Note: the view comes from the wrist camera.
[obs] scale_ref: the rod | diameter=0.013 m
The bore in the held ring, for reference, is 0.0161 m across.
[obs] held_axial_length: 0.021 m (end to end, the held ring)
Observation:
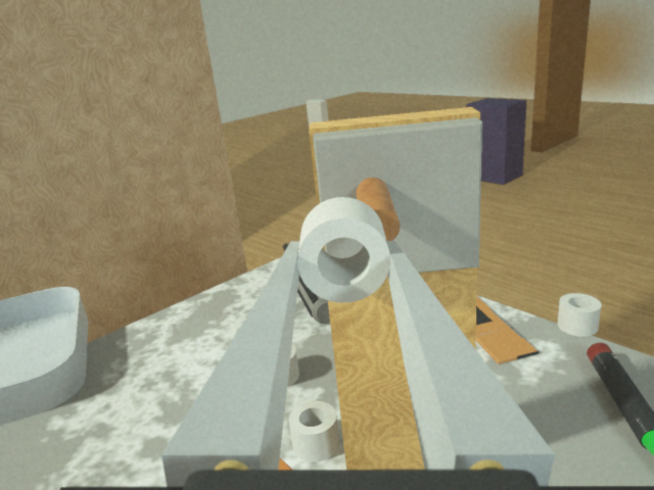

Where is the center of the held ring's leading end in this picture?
[342, 236]
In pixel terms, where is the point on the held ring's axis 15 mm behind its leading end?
[343, 254]
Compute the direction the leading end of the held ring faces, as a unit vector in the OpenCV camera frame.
[0.01, -0.38, 0.92]
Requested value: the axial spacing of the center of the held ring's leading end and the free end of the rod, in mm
1
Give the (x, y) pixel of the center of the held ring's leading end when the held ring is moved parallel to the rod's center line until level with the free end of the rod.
[342, 234]
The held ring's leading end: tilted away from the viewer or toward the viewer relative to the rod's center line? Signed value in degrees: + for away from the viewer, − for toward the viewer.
1
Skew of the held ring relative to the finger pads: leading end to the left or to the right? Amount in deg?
0°
